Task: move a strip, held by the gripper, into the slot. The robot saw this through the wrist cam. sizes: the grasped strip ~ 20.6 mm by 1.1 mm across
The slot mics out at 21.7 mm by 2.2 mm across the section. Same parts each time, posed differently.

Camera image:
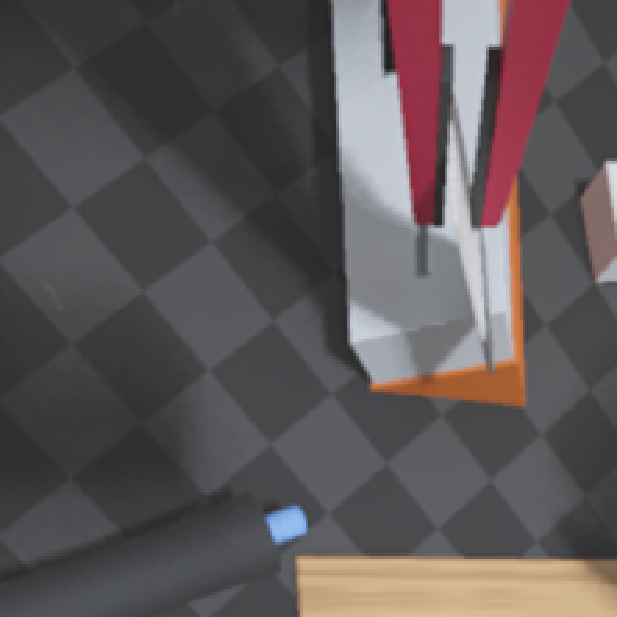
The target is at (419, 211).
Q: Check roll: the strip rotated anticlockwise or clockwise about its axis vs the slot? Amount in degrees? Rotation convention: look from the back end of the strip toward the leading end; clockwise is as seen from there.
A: anticlockwise, 2 deg
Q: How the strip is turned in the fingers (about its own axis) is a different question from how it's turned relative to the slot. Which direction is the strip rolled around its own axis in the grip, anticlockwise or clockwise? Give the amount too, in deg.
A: anticlockwise, 6 deg

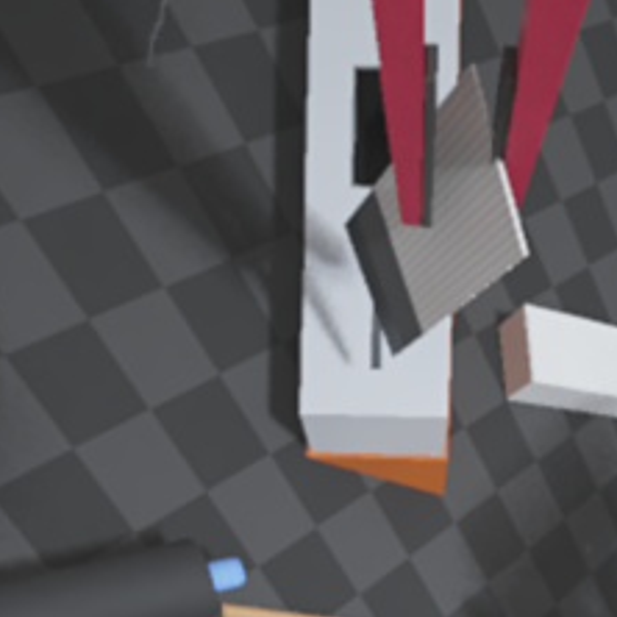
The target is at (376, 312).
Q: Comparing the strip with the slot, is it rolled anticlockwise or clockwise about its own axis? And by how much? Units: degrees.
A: anticlockwise, 31 deg
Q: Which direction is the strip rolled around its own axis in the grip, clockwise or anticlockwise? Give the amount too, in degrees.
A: anticlockwise, 29 deg

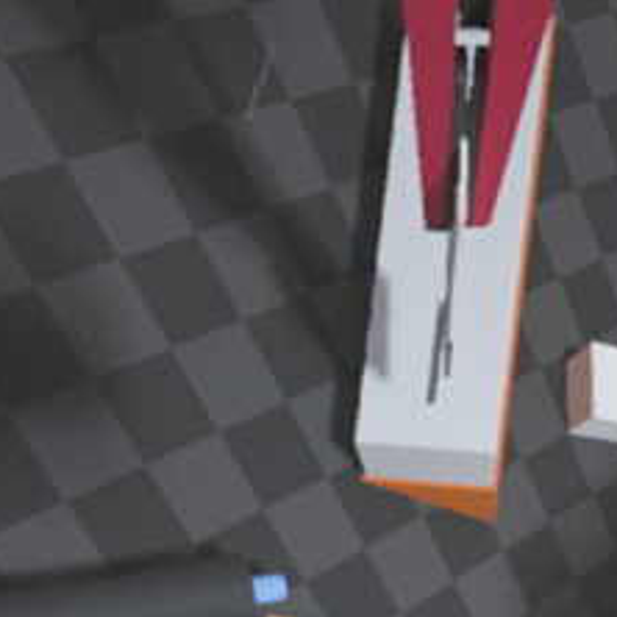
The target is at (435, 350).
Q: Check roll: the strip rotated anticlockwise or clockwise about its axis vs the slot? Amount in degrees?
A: anticlockwise, 6 deg
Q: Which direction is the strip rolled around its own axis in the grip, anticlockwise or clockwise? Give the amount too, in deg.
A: 0 deg

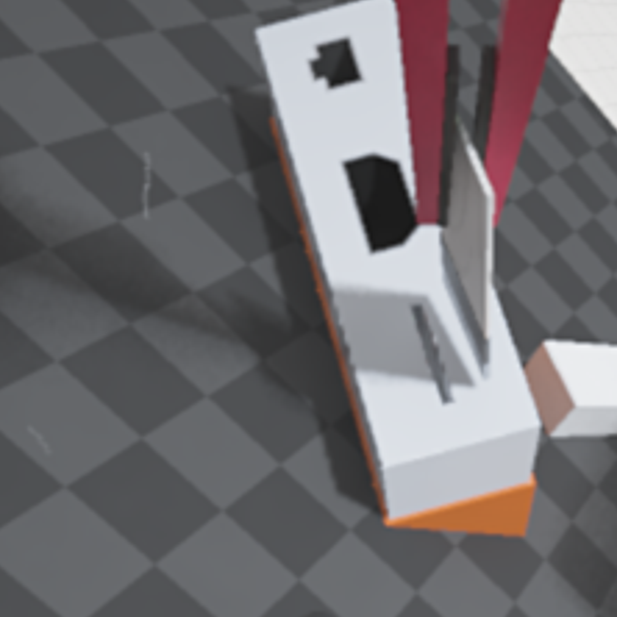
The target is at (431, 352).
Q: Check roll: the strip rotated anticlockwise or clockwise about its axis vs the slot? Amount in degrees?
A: anticlockwise, 5 deg
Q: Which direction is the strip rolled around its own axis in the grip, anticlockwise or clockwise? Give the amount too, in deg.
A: anticlockwise, 22 deg

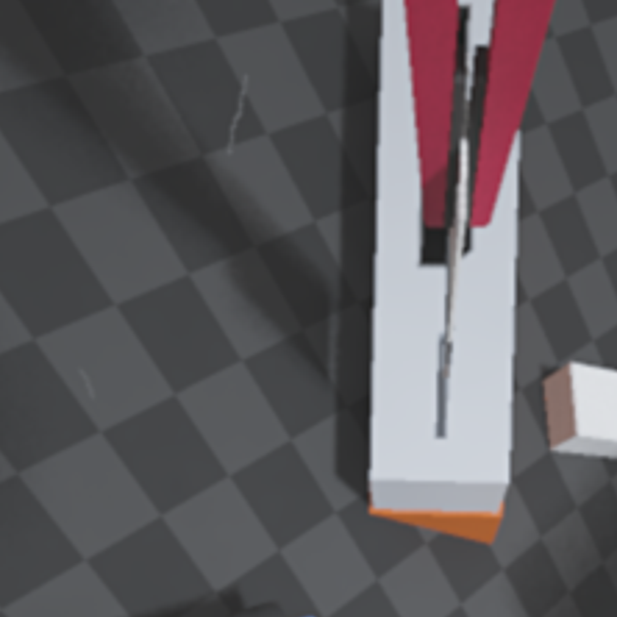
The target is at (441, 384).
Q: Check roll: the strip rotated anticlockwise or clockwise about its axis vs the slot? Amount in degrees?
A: 0 deg
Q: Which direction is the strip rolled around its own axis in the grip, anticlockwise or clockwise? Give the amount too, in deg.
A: 0 deg

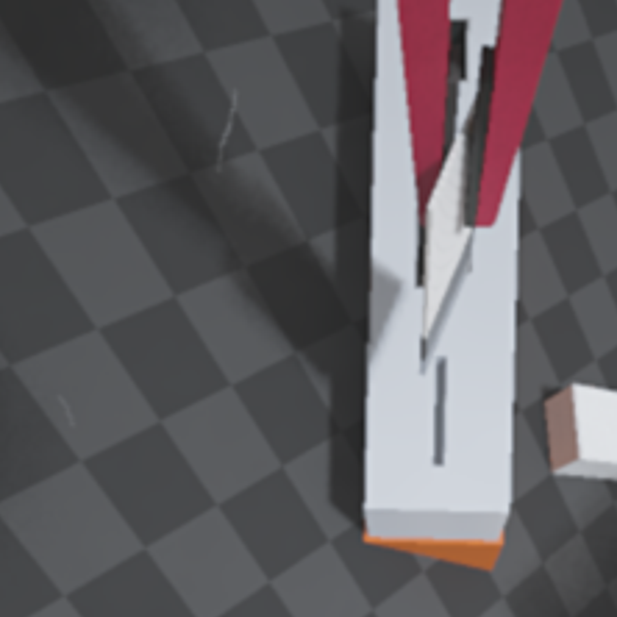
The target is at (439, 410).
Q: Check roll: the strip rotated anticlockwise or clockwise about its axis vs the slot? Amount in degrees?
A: clockwise, 21 deg
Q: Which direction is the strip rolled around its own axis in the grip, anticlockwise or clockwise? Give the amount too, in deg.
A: clockwise, 21 deg

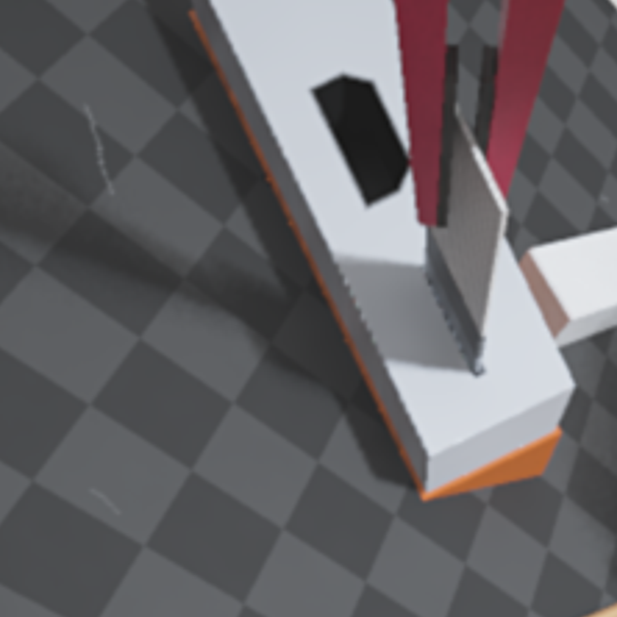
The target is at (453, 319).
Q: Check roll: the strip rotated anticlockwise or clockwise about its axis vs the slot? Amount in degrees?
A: 0 deg
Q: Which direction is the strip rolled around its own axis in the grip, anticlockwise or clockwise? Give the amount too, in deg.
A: anticlockwise, 27 deg

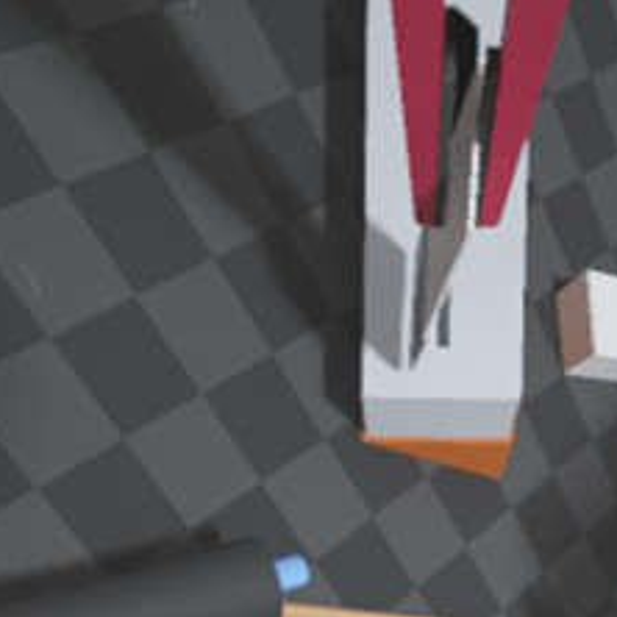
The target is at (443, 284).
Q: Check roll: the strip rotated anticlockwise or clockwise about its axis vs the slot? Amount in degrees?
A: clockwise, 2 deg
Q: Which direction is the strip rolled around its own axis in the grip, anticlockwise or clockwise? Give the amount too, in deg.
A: clockwise, 2 deg
